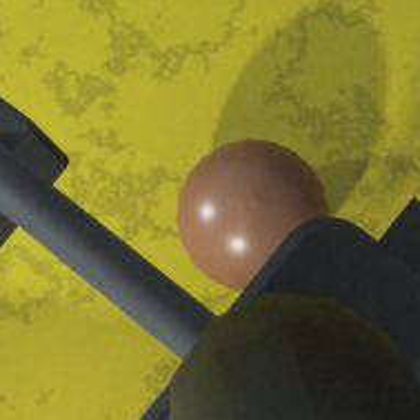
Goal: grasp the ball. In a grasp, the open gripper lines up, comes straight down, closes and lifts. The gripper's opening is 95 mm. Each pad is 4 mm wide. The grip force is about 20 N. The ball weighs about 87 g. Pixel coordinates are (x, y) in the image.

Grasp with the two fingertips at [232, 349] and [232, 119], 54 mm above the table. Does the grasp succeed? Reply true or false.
false
